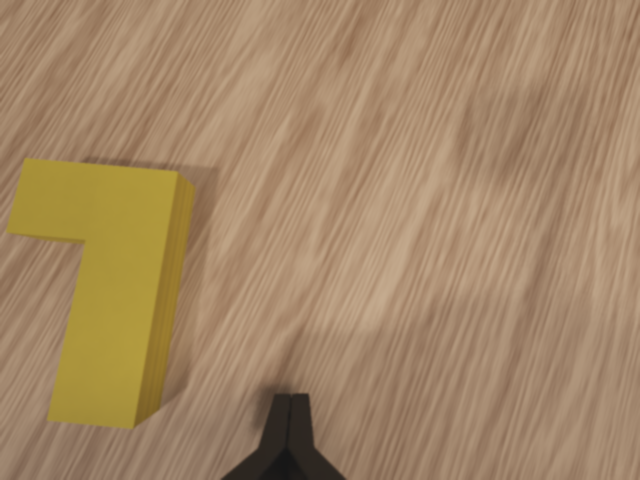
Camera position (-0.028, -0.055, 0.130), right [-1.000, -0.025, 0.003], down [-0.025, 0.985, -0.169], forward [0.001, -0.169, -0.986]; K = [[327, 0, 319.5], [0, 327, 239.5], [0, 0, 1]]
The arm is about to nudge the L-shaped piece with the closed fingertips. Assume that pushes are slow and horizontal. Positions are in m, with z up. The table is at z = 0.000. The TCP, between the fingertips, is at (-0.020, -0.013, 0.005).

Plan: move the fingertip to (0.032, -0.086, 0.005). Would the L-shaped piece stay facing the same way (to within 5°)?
No.
